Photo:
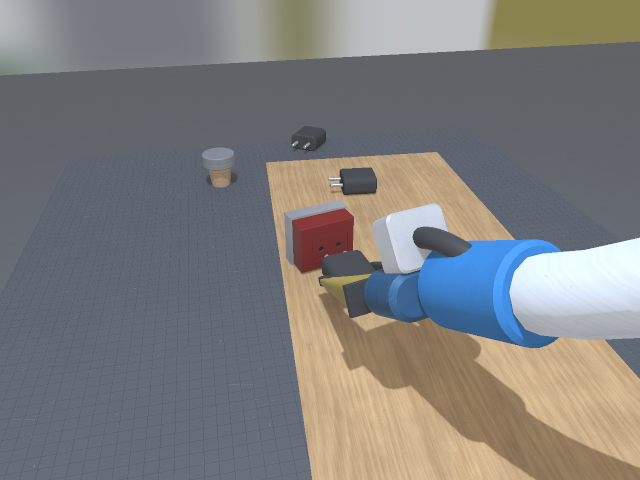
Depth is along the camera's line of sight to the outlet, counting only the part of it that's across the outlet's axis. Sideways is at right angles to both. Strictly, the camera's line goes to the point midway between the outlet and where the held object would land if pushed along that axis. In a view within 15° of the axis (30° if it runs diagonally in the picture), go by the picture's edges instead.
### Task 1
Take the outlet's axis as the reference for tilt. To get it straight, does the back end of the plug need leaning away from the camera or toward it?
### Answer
Away from the camera

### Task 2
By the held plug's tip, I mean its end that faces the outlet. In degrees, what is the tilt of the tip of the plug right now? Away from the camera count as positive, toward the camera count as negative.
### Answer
+4.4°

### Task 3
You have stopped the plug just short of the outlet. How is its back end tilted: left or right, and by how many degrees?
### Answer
Left, 4.4°

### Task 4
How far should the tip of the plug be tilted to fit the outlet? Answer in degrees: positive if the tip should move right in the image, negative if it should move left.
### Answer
-4.4°

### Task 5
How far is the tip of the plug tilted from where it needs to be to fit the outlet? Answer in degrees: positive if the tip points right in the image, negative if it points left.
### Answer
+4.4°
